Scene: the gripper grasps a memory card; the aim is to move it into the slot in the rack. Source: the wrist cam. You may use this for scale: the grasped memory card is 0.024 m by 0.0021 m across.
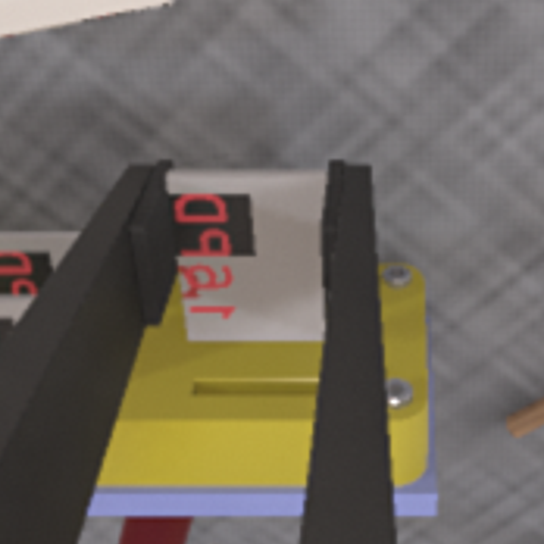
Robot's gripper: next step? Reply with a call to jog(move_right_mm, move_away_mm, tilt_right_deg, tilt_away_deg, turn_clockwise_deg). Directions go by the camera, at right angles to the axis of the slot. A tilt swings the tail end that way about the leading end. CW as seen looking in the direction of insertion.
jog(-0.1, 0.0, 0, 0, 0)
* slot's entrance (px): (265, 386)
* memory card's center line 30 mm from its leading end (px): (248, 184)
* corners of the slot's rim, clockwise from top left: (194, 380), (339, 380), (338, 393), (191, 393)
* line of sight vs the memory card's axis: 50°
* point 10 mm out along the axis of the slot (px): (261, 342)
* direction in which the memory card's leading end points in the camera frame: [0.00, 0.88, 0.48]
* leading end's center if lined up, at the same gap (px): (261, 338)
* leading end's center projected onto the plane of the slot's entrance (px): (266, 386)
